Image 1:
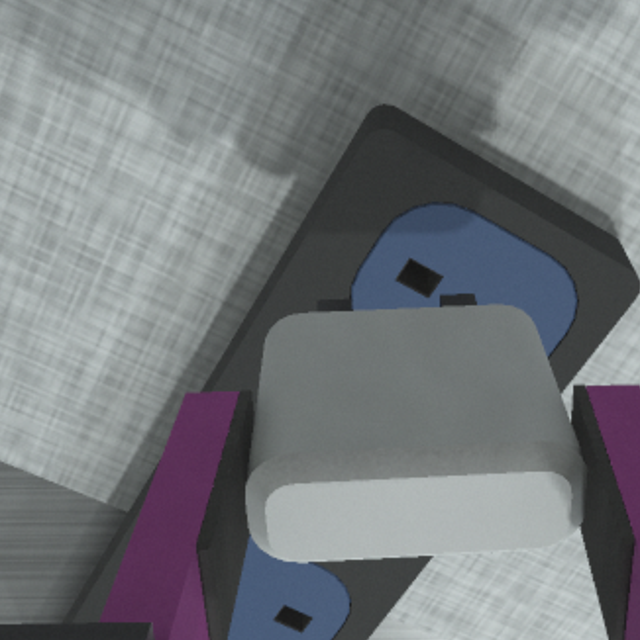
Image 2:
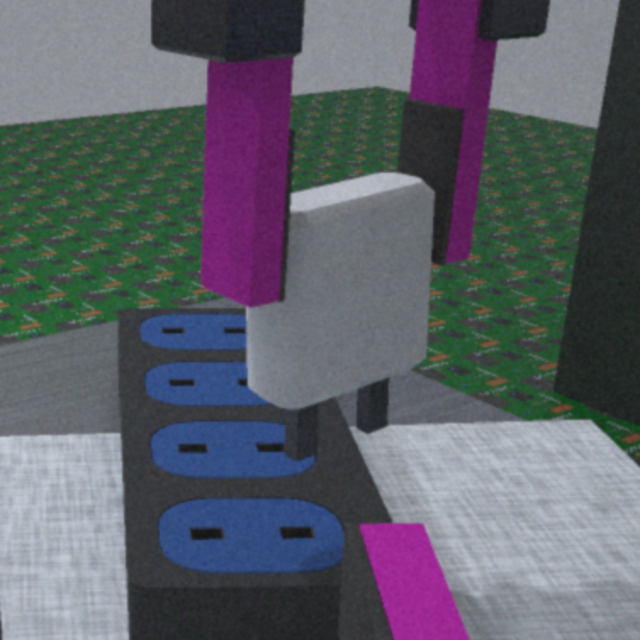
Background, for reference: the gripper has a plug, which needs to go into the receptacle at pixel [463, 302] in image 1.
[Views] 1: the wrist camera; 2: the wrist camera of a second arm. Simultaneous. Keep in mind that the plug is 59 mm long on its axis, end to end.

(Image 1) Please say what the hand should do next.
Swing the plug's rear end 3° left, pivoting on its tip. Twist it 32° clockwise, as seen from its rear end. Shift the plug 13.2 mm right and 13.0 mm to the far side. Then push it straight in.
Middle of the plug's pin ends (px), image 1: (396,305)
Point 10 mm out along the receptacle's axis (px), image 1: (466,324)
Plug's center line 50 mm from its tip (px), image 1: (414,473)
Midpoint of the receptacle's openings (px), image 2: (252,532)
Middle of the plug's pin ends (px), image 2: (337,442)
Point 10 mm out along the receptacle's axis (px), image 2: (254,496)
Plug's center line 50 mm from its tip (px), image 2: (341,233)
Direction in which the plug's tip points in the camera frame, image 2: [0.05, 0.90, 0.43]
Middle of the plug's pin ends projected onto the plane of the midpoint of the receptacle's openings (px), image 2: (328,538)
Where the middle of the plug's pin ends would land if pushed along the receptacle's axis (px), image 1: (396,250)
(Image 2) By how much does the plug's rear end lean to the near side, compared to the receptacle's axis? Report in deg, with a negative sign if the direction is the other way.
1
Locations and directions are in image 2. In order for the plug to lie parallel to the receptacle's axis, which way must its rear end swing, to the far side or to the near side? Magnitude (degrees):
Far side, 1°
